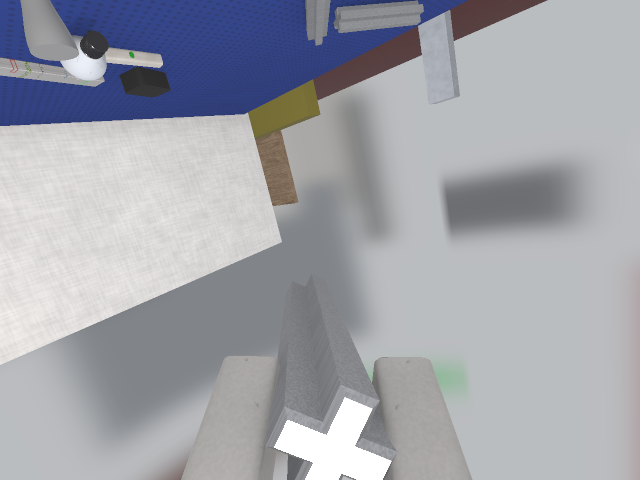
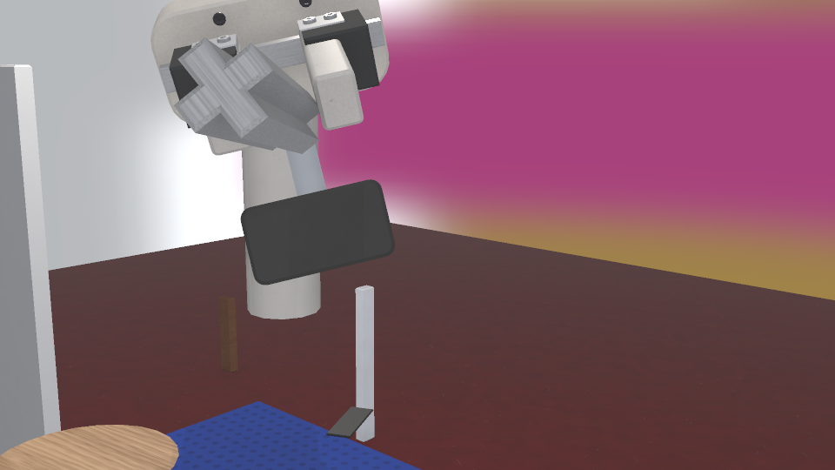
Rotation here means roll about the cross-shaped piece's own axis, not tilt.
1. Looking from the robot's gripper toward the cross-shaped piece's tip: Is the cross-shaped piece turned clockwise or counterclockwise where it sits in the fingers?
Clockwise
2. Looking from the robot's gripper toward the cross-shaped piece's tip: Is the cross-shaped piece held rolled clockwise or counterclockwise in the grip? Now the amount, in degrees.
25 degrees clockwise
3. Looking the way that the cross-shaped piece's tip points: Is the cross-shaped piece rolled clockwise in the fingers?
Yes
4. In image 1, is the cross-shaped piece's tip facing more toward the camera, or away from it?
Away
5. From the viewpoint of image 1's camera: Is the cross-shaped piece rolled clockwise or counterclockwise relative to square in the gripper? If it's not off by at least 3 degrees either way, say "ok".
Clockwise
